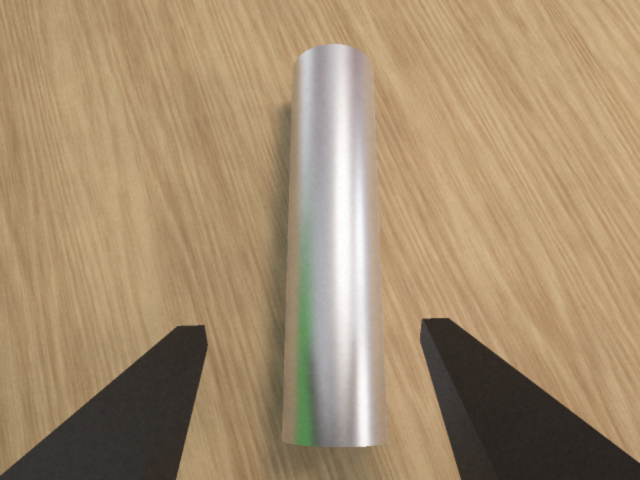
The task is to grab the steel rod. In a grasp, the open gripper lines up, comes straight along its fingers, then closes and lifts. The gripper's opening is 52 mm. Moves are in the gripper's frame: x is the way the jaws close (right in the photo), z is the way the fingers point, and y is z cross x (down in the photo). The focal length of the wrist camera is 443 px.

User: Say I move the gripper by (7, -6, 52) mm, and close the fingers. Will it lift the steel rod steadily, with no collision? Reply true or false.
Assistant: true

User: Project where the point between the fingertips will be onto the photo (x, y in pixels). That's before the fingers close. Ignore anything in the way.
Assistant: (332, 220)

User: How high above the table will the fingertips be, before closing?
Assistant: 10 mm

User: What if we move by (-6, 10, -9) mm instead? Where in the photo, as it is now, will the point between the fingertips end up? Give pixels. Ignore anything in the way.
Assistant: (289, 390)
